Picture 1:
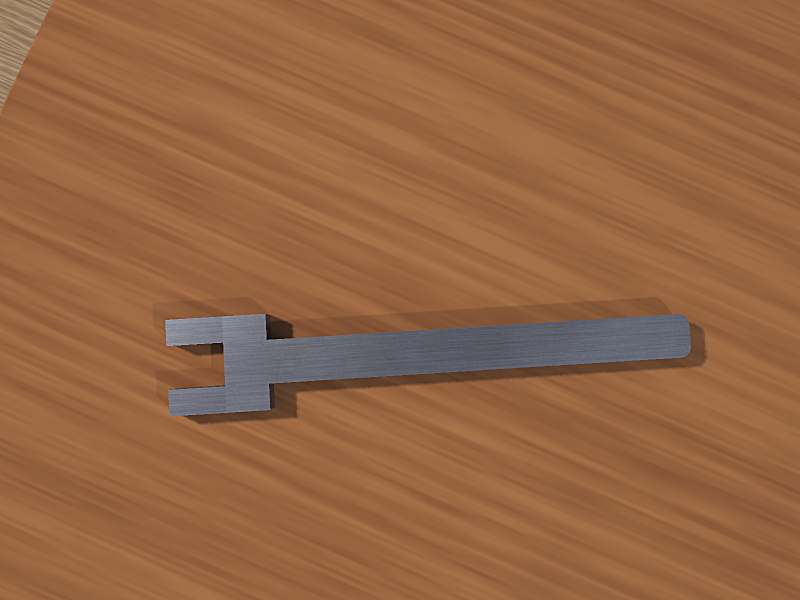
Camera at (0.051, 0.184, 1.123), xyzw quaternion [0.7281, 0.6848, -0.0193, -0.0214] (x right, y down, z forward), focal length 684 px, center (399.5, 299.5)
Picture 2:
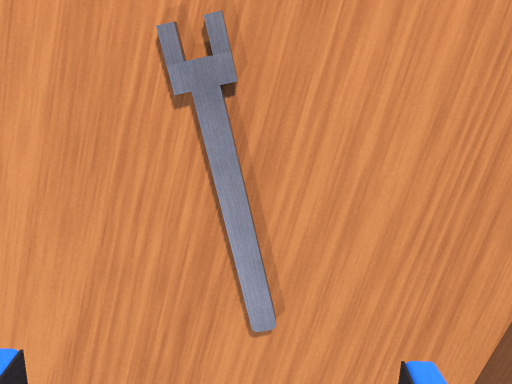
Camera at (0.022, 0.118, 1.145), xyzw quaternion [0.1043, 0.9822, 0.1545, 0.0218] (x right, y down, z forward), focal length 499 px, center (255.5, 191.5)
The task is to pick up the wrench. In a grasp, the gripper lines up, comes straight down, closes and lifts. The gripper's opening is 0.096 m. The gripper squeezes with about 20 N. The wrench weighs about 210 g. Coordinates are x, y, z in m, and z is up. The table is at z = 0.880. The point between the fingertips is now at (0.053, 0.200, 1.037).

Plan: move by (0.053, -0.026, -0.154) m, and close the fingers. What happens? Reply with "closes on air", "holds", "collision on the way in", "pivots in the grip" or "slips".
collision on the way in
